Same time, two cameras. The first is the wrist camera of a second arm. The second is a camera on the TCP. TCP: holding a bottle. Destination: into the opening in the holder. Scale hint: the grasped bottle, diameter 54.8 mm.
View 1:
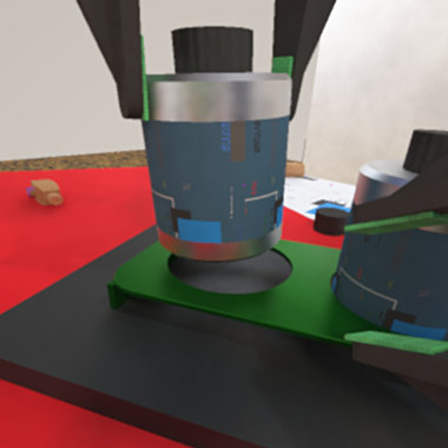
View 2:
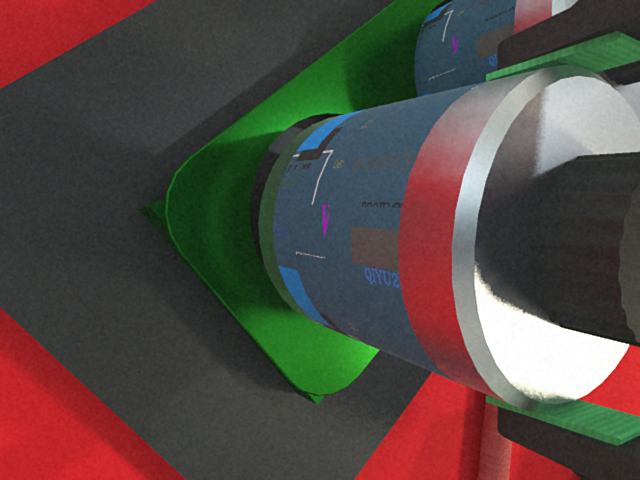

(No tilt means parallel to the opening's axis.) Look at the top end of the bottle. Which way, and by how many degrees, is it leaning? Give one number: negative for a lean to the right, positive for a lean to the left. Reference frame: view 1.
+4°

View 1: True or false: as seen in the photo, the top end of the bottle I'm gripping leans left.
True

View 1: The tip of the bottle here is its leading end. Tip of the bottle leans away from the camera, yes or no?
Yes

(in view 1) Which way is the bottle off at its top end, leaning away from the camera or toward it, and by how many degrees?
Toward the camera, 2°

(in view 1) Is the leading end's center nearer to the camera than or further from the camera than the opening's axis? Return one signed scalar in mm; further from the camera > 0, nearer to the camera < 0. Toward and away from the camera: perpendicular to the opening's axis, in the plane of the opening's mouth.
2.9

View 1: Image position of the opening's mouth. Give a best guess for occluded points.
(230, 261)

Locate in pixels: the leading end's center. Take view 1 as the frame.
(220, 236)

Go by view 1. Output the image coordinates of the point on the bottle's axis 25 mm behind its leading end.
(218, 180)

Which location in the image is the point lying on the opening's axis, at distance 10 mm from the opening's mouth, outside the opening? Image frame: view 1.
(231, 240)

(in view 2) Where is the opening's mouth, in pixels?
(342, 214)

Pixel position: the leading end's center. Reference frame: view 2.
(350, 223)

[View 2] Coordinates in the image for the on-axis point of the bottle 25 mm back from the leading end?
(417, 228)

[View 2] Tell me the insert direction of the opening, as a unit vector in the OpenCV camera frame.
[-0.54, 0.00, 0.84]

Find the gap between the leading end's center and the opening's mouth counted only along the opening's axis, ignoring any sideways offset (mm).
10.9

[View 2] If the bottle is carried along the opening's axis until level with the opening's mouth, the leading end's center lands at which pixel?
(327, 224)

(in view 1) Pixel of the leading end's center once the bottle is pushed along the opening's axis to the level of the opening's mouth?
(219, 257)

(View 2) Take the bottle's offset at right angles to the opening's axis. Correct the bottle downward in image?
No

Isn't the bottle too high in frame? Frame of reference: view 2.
No
